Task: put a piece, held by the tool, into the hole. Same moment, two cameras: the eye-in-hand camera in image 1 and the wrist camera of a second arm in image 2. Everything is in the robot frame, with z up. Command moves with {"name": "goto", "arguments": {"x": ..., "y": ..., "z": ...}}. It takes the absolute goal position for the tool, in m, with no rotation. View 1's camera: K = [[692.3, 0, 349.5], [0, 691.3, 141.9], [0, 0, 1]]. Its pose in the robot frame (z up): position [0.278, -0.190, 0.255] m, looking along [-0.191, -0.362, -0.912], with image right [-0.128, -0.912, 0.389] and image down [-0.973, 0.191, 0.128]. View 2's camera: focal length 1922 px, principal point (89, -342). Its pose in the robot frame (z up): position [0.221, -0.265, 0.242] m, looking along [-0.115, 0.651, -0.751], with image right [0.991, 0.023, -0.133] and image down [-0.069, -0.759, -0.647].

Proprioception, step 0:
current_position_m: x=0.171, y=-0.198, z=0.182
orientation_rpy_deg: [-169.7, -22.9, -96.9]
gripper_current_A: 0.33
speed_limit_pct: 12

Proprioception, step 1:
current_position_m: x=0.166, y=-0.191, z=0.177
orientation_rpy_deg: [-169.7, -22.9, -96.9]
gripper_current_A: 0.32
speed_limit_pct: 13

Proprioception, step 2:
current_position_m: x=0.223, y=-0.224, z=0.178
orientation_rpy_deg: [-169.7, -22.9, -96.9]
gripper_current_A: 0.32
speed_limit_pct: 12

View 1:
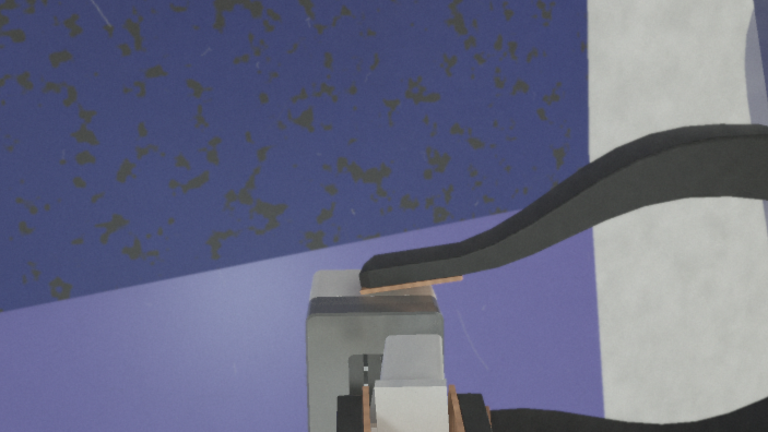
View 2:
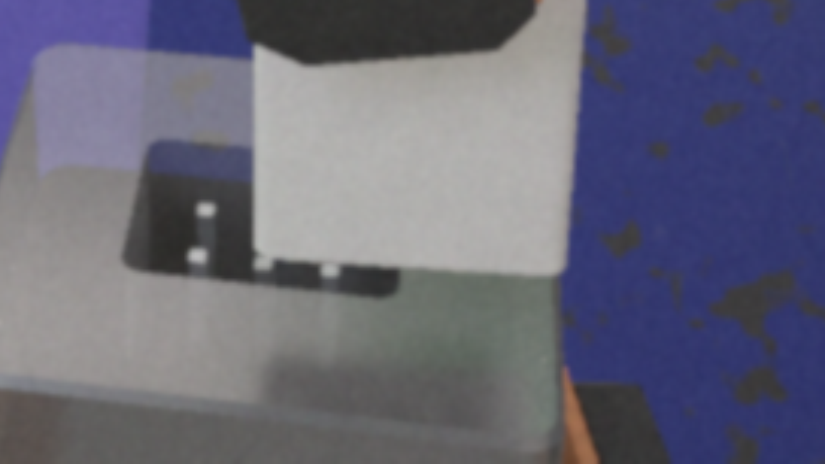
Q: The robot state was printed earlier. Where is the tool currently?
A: x=0.223, y=-0.224, z=0.178
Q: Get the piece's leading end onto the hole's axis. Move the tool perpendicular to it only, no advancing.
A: {"name": "goto", "arguments": {"x": 0.217, "y": -0.218, "z": 0.176}}
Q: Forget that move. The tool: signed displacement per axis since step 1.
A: x=0.057, y=-0.033, z=0.001
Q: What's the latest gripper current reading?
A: 0.32 A
